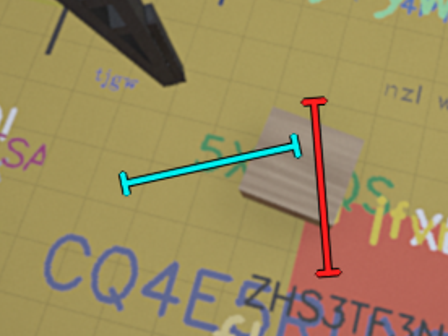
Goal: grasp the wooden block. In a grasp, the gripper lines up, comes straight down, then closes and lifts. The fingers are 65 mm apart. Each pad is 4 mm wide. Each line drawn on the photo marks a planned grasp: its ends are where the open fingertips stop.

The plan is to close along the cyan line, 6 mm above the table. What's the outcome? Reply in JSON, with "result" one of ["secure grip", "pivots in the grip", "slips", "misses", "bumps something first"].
{"result": "bumps something first"}
